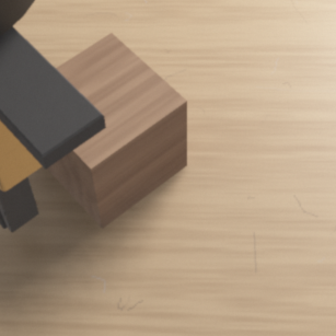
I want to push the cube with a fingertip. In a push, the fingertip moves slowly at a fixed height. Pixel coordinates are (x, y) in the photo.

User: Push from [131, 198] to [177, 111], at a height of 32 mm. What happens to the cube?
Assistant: It slides, and turns counterclockwise by about 20° (seen from above).

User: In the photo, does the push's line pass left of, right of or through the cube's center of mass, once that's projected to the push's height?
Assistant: Right of it

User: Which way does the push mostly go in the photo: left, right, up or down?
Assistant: up
